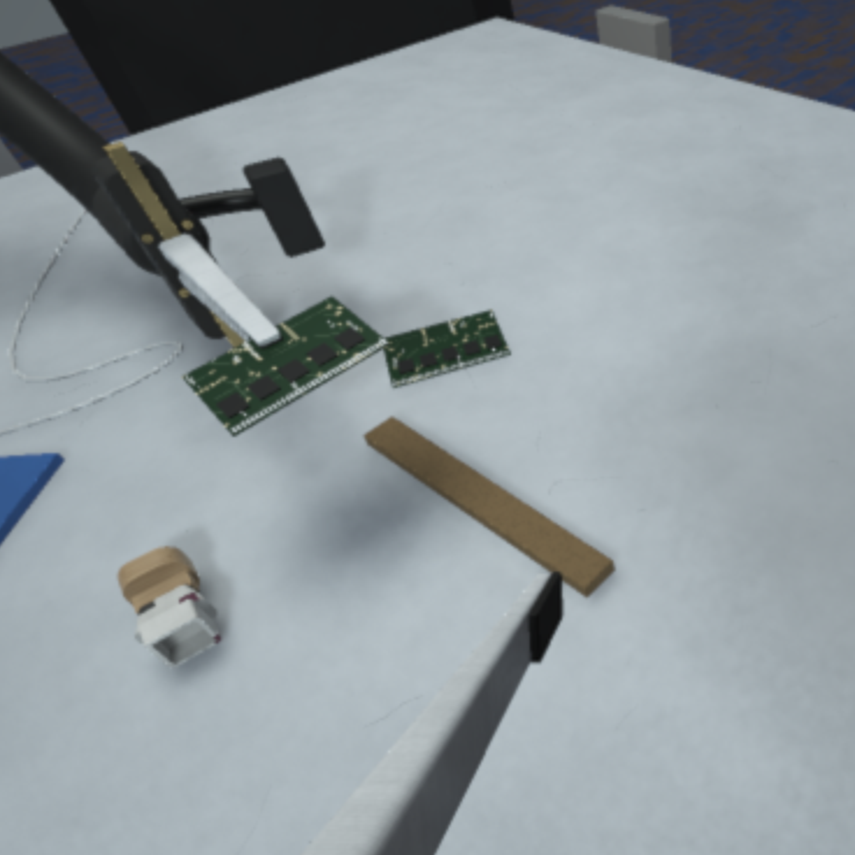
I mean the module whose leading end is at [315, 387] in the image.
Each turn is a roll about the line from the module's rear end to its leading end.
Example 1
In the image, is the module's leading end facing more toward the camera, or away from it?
Toward
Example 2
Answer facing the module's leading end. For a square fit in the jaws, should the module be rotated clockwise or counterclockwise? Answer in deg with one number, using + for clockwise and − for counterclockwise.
4
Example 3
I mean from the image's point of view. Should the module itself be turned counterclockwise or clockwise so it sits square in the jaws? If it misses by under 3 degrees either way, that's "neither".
Clockwise
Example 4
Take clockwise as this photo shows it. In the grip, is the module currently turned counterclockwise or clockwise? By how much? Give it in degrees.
4 degrees counterclockwise
